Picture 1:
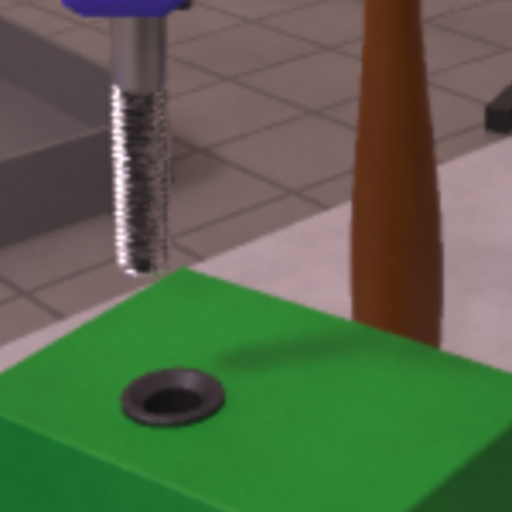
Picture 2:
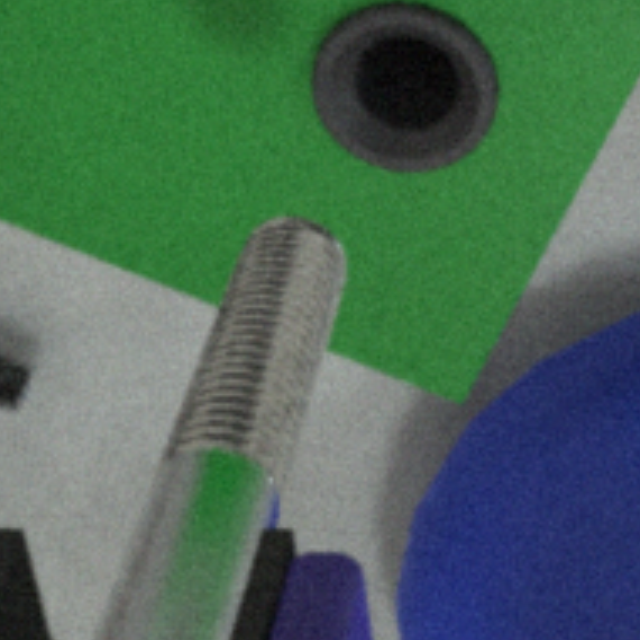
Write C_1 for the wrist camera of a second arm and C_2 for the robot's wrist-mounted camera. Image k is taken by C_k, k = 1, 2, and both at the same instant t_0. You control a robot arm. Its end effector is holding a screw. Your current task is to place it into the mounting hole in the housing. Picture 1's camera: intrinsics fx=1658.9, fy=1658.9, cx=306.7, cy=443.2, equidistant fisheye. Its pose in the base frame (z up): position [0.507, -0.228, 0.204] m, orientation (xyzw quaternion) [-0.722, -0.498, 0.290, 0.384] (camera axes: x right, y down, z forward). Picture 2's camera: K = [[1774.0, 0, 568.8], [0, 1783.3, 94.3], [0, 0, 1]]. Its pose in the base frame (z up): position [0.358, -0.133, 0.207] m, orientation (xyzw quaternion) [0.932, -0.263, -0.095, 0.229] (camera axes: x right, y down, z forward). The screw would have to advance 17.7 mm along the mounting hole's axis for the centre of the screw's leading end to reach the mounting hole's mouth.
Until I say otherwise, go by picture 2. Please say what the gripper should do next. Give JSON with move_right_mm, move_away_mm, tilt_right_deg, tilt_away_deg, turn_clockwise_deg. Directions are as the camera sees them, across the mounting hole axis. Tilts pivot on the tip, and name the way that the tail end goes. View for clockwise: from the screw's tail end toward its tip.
{"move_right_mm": 4.1, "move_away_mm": -6.1, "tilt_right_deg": -1, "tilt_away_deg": 4, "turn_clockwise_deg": 0}
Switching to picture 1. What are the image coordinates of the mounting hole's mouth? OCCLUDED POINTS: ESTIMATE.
[172, 392]
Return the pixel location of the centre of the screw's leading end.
[144, 264]
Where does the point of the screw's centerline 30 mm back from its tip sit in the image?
[139, 72]
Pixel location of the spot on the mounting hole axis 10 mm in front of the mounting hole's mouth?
[166, 332]
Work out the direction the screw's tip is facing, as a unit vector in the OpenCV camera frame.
[-0.03, 0.82, 0.58]
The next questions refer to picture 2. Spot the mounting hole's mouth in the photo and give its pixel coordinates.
[403, 94]
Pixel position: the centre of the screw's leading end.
[295, 260]
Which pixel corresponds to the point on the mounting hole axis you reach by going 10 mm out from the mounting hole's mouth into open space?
[385, 157]
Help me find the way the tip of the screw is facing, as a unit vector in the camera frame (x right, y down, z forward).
[0.02, -0.41, 0.91]
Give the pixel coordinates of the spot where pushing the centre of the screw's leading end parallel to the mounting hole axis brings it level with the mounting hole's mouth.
[336, 140]
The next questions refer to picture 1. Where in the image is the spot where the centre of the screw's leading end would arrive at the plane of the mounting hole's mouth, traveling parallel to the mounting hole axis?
[154, 370]
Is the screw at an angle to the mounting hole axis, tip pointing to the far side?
Yes
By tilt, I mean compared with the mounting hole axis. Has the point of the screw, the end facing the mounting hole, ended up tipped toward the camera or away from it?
Away from it
